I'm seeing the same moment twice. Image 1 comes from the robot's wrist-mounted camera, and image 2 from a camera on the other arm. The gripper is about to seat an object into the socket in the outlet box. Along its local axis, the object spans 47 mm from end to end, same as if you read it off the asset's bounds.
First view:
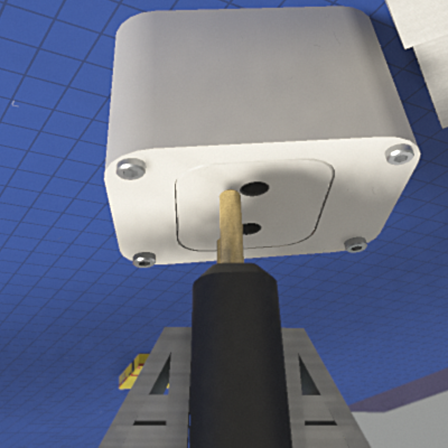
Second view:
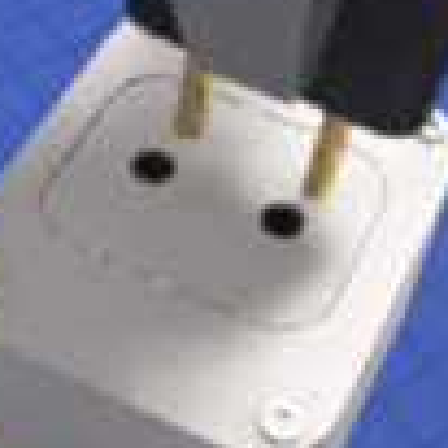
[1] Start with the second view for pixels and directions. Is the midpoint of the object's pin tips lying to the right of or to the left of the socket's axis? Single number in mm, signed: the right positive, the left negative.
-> 3.9
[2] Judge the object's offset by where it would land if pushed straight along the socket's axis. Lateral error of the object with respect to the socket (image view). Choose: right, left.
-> Right
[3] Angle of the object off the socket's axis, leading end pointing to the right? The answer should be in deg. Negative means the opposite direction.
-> -4.6
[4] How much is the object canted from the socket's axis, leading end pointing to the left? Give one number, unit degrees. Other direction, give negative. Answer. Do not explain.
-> 4.6
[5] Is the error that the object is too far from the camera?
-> Yes
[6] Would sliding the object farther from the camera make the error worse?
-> Yes
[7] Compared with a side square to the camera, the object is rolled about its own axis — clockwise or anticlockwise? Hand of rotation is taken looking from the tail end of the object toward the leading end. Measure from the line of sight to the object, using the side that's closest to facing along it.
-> clockwise
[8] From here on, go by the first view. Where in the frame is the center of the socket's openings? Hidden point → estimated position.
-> [251, 210]
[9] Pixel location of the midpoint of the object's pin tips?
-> [228, 217]
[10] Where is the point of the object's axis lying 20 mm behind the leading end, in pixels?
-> [231, 317]
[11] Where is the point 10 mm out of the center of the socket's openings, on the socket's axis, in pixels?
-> [256, 255]
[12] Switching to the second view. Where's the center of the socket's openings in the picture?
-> [217, 193]
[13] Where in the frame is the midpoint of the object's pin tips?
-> [251, 159]
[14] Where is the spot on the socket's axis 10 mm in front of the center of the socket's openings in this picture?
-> [223, 143]
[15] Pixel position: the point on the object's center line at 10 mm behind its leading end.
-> [265, 108]
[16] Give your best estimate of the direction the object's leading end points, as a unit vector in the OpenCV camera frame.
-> [-0.18, 0.65, 0.74]
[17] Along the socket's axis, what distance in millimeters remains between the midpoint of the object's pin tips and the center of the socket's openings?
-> 2.5 mm
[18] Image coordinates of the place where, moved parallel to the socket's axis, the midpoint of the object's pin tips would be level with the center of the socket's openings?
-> [249, 171]
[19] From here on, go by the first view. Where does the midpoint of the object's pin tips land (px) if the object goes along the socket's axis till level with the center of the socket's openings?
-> [227, 207]
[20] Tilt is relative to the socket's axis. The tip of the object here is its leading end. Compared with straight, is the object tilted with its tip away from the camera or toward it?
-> It's tilted with its tip away from the camera.
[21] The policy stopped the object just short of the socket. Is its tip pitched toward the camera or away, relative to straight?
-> Its tip is pitched away from the camera.
